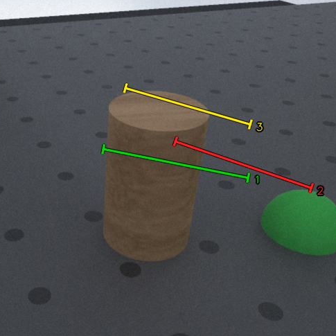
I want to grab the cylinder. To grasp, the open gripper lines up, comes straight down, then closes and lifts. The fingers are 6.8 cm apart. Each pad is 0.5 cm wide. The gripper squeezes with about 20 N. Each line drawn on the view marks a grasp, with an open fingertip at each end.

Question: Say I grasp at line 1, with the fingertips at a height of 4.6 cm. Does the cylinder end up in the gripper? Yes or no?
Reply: Yes
